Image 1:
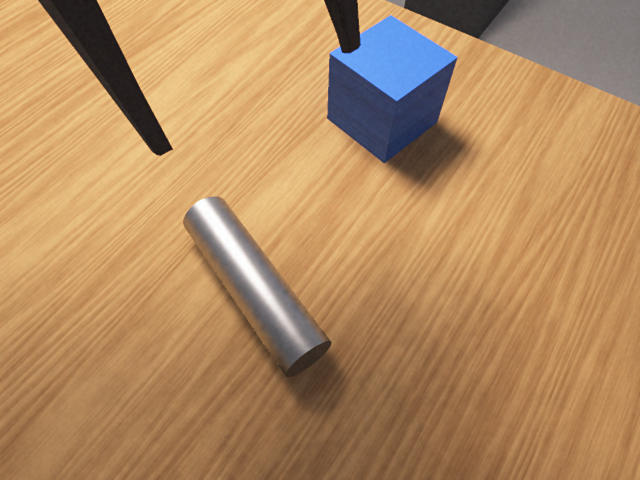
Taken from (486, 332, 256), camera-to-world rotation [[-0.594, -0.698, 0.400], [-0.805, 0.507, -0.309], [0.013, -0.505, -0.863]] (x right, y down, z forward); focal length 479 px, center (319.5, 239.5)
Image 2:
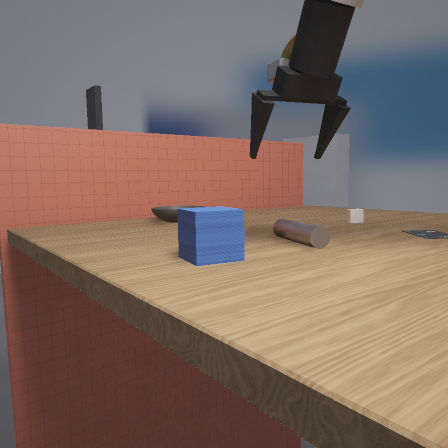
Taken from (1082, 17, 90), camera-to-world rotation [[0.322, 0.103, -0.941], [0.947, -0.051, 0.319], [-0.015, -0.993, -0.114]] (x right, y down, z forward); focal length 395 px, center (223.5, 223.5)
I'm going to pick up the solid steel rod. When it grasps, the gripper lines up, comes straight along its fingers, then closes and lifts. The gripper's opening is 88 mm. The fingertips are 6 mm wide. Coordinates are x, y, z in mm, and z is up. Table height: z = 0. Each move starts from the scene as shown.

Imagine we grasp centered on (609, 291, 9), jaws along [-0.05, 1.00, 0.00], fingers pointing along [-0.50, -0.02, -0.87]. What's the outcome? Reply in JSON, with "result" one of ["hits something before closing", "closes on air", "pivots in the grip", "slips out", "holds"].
{"result": "holds"}

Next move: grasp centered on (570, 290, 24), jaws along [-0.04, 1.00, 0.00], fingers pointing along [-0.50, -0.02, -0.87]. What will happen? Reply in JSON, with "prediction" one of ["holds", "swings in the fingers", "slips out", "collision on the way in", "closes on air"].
{"prediction": "slips out"}

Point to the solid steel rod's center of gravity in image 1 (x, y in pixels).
(252, 280)
